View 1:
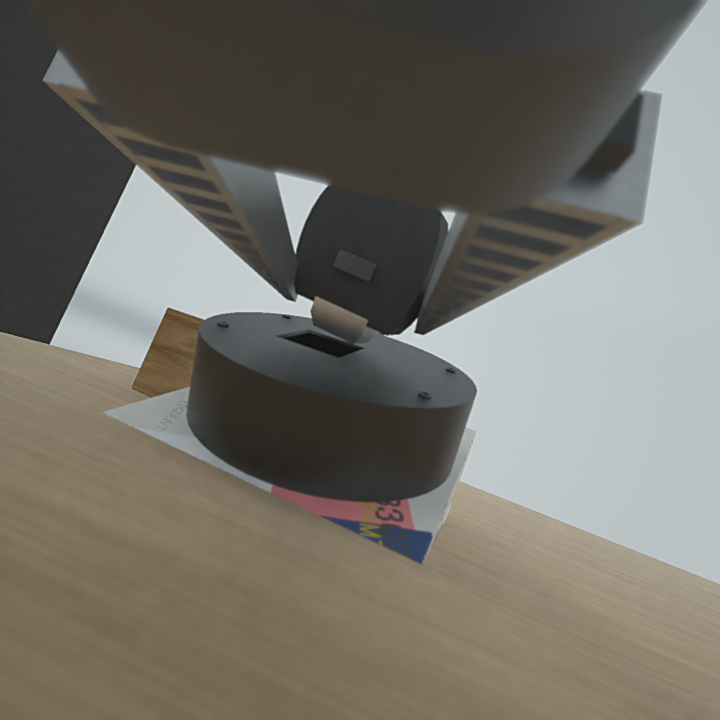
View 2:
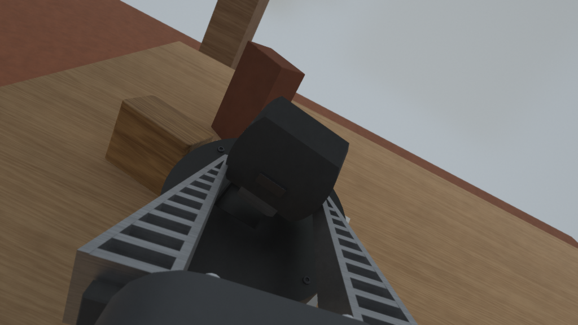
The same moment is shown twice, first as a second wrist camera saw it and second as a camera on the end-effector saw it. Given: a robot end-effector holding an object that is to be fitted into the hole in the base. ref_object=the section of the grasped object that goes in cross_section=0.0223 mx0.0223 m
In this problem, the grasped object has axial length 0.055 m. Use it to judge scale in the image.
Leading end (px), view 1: (341, 334)
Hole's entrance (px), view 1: (322, 342)
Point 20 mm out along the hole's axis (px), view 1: (333, 293)
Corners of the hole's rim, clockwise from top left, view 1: (278, 336), (309, 330), (362, 347), (337, 356)
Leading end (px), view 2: (259, 196)
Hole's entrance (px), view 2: (246, 199)
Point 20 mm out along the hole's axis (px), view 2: (255, 178)
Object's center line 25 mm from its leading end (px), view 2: (279, 169)
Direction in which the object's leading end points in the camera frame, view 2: [-0.46, 0.60, 0.65]
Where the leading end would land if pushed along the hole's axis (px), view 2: (257, 201)
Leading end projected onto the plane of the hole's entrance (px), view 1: (338, 345)
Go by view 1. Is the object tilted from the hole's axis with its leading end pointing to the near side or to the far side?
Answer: Near side
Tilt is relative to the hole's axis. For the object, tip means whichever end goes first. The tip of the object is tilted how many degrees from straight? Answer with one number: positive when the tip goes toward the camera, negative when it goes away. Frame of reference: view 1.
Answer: +2.4°
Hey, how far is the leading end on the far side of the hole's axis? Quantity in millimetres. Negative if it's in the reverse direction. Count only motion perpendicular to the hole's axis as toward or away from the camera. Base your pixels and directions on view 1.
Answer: 0.4
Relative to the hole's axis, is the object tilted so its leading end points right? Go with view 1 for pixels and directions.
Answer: No
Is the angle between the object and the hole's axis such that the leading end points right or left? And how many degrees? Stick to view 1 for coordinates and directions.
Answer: 8.9° left
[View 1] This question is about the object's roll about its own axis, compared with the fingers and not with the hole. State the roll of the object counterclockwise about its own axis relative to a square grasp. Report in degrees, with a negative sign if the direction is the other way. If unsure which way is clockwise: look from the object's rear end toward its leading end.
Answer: -13.0
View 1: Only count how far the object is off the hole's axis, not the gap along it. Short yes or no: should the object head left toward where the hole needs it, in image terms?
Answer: Yes
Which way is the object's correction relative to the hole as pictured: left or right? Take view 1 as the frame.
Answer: Left
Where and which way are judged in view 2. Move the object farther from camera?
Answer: No
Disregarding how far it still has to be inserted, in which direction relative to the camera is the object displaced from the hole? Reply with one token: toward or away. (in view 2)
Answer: away
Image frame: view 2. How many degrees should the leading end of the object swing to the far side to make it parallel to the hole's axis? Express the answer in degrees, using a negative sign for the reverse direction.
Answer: 4.6
